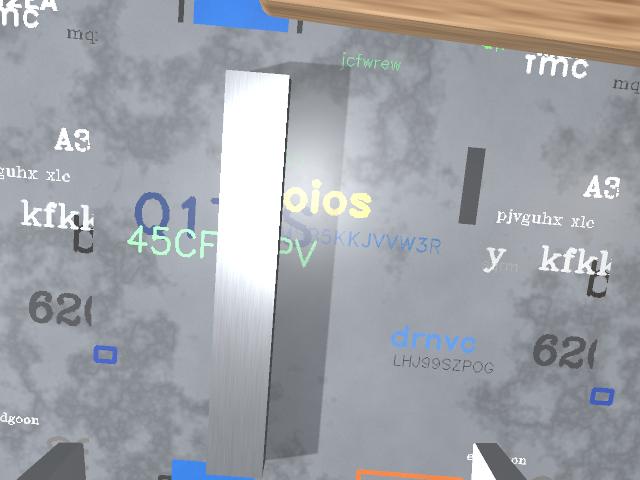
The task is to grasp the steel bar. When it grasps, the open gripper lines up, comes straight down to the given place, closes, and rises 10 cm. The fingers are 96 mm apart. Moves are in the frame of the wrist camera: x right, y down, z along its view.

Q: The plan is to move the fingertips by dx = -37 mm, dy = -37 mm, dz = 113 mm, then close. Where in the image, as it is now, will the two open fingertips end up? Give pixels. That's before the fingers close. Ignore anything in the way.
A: [116, 277] and [322, 277]

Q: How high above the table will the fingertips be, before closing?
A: 4 mm

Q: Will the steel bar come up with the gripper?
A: Yes.
